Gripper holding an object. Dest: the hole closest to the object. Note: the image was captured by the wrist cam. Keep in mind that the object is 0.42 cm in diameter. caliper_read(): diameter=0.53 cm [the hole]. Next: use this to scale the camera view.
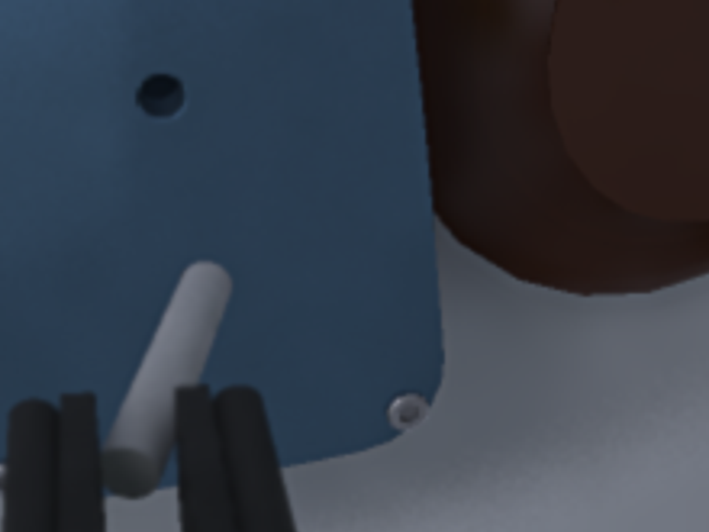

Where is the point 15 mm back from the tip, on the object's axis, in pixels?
(170, 373)
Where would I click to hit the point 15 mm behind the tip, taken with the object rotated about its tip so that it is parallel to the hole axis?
(228, 373)
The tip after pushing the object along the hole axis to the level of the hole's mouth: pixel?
(171, 140)
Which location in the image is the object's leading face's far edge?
(211, 306)
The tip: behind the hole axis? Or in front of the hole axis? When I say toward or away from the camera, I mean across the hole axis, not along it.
Behind
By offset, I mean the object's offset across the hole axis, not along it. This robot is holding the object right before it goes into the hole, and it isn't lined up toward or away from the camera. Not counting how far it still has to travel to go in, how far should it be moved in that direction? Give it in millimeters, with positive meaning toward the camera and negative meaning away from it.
+5.3 mm
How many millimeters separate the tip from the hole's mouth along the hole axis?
37.0 mm
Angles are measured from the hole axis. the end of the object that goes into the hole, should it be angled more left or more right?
left
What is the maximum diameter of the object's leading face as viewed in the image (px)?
50
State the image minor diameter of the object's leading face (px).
43
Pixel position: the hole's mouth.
(162, 97)
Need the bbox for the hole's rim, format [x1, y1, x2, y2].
[138, 75, 185, 119]
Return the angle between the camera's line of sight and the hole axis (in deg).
18
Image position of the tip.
(206, 284)
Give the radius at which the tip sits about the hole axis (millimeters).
5.3
